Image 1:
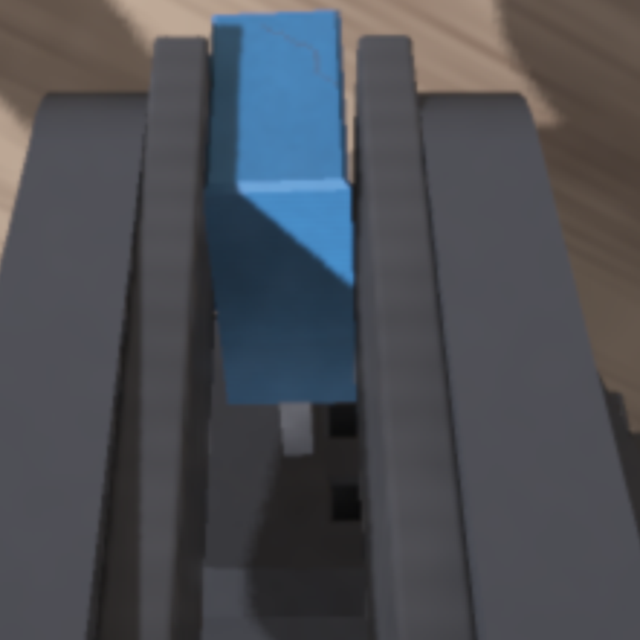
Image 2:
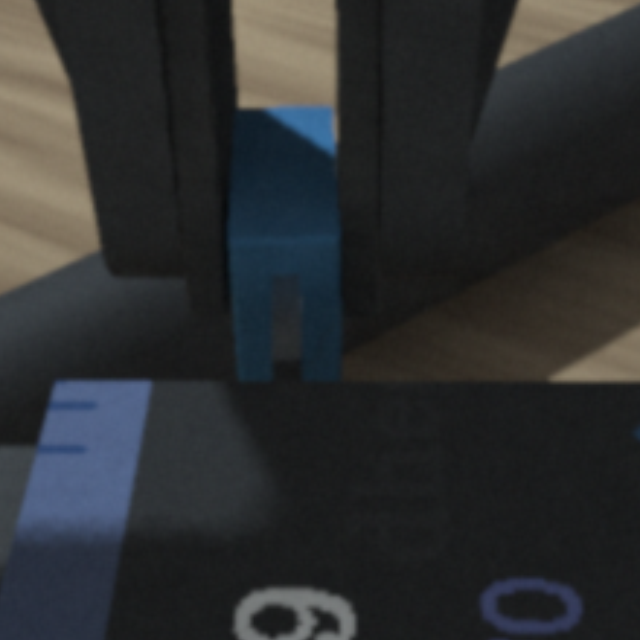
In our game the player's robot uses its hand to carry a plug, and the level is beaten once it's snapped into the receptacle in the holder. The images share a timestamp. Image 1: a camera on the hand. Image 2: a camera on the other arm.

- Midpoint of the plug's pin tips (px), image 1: [297, 399]
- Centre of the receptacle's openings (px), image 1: [349, 457]
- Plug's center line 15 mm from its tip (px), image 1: [284, 212]
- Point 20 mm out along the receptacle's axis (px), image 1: [361, 220]
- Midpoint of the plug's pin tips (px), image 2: [288, 409]
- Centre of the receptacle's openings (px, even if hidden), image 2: [343, 488]
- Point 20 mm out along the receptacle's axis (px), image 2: [347, 257]
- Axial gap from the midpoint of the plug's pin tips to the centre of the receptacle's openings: 5.8 mm
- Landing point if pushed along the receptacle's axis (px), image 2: [283, 486]
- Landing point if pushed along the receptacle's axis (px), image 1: [297, 459]

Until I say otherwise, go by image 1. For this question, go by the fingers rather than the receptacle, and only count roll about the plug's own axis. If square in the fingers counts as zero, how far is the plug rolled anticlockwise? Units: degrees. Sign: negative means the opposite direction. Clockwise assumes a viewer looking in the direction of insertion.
0

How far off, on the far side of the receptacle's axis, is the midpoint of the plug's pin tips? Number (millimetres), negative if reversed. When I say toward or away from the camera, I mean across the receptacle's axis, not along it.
-0.3

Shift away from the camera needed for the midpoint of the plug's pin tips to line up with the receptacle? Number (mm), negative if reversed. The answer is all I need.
+0.3

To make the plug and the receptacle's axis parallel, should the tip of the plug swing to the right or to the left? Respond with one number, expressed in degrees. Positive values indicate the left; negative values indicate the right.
+3

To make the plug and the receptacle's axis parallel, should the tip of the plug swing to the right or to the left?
Left

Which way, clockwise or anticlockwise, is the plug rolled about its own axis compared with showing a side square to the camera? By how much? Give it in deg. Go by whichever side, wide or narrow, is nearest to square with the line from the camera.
3 degrees clockwise

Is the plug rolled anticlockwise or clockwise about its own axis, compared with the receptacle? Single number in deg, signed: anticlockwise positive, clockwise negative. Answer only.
0
